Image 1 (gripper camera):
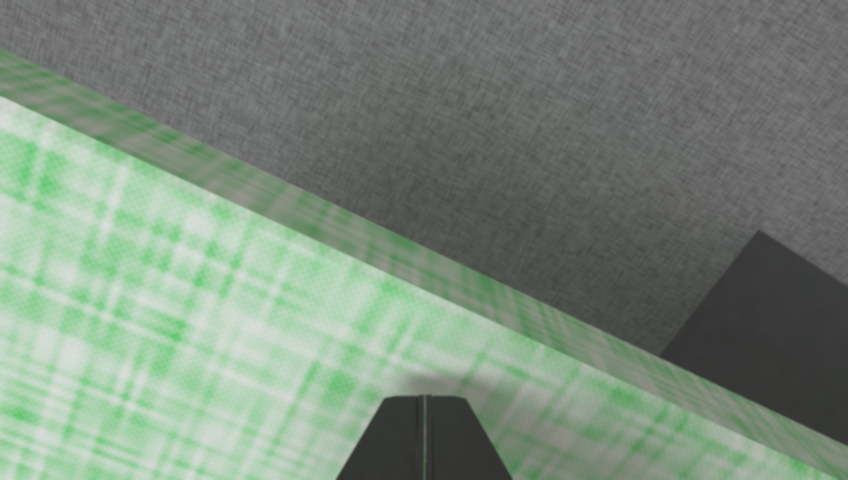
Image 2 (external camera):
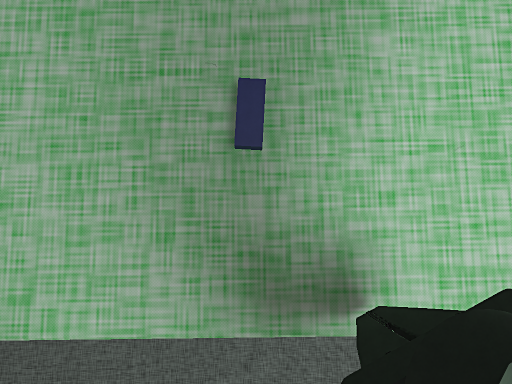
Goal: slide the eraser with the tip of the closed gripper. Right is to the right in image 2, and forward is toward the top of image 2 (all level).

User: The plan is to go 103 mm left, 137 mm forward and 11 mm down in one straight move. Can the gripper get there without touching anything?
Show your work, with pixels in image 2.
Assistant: Path of the gripper's tip: (368, 314) to (219, 121)
Height above the table: 13 mm to 2 mm
After 137 mm, a finger hits the eraser at (258, 146).
Answer: No.
